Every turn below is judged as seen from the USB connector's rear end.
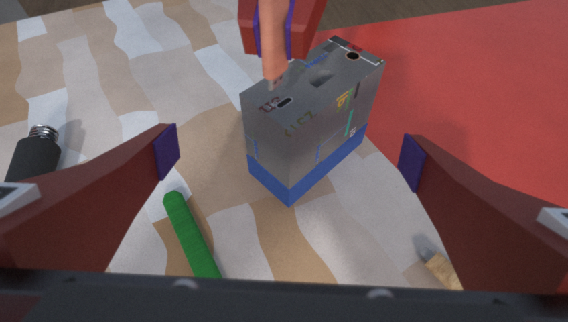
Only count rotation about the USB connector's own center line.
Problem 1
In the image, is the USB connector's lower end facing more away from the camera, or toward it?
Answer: away

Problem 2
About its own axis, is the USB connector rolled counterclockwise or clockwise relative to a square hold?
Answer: clockwise
